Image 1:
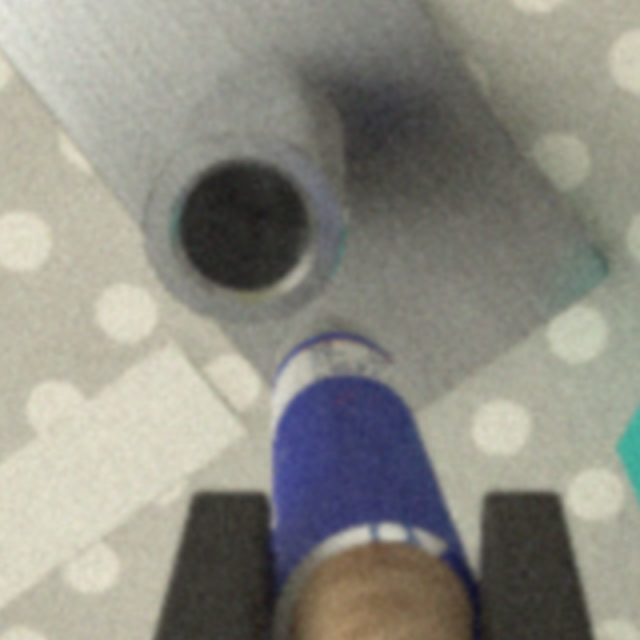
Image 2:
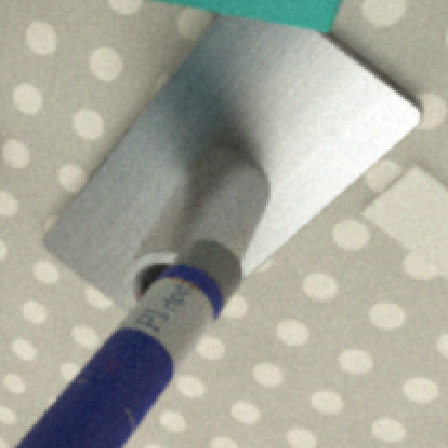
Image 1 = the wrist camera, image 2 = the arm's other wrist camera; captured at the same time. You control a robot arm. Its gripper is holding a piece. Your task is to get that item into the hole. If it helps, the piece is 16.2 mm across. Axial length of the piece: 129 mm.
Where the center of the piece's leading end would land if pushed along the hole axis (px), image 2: (221, 249)
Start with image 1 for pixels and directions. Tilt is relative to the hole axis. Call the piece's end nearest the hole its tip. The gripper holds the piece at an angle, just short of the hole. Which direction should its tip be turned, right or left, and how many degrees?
Right, 2 degrees
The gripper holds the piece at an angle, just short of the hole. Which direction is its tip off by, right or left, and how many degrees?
Left, 2 degrees
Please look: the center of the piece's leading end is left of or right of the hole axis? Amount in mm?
Right, 13.9 mm
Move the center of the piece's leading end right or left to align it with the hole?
Left
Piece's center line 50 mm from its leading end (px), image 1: (351, 473)
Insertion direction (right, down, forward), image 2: [0.43, -0.57, 0.70]
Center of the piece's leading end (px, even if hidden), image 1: (332, 374)
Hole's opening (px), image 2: (169, 294)
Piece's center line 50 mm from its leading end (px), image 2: (113, 392)
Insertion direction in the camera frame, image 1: [-0.04, -0.28, 0.96]
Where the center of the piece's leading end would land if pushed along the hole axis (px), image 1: (333, 356)
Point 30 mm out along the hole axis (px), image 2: (132, 365)
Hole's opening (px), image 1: (244, 231)
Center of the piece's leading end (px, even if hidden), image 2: (212, 266)
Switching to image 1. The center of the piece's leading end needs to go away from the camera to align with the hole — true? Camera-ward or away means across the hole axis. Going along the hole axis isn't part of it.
No
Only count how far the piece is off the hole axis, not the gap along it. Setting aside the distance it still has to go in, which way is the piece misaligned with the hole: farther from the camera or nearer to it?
Farther
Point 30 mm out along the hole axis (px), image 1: (229, 295)
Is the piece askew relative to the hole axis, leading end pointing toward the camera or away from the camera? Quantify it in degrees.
Away, 8°
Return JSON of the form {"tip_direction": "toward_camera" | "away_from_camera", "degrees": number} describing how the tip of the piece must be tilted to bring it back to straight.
{"tip_direction": "toward_camera", "degrees": 8}
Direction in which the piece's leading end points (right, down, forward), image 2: [0.55, -0.54, 0.64]
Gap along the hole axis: 7.7 mm
